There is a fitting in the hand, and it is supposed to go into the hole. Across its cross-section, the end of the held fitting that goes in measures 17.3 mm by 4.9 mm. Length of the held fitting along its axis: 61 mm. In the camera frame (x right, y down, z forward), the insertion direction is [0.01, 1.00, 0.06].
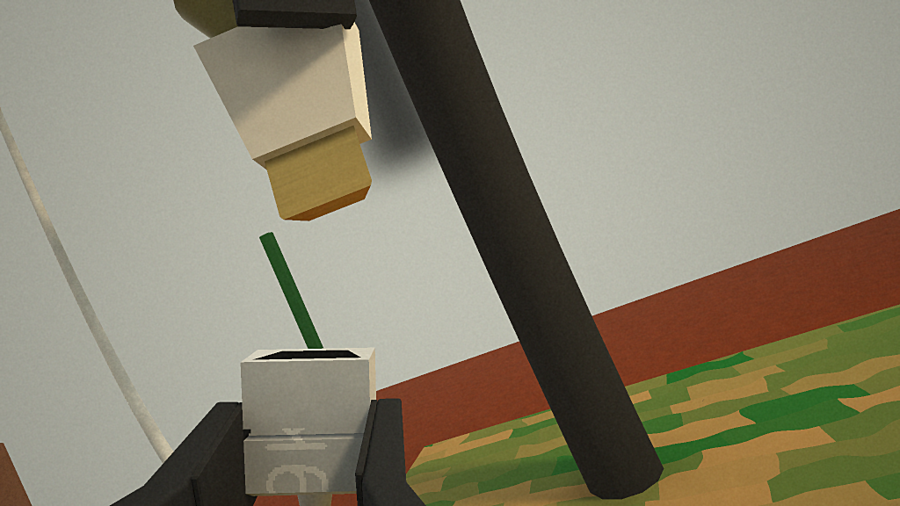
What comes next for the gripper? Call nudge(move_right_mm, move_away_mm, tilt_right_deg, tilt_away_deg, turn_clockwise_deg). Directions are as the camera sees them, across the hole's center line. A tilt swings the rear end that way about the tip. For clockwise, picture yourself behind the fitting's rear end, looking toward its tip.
nudge(-4.4, 0.3, 13, -23, -7)
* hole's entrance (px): (310, 354)
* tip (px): (331, 206)
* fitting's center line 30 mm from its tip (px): (289, 66)
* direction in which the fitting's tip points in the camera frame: [0.33, 0.91, -0.25]
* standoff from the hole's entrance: 26.2 mm
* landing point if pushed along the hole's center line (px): (336, 353)
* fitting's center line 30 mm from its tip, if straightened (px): (326, 32)
